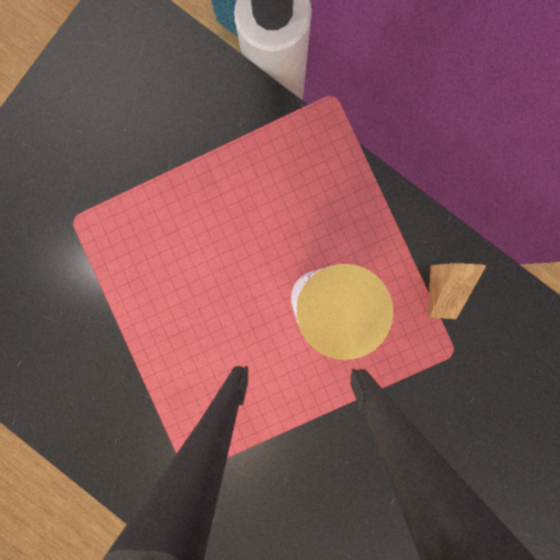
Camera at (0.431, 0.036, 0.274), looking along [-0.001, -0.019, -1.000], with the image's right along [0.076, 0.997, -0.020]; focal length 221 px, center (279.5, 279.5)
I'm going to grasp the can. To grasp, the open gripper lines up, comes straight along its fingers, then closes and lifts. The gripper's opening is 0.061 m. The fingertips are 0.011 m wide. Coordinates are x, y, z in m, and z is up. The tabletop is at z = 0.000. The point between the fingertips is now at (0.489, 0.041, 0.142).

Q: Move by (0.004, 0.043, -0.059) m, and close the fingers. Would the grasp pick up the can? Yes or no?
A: No
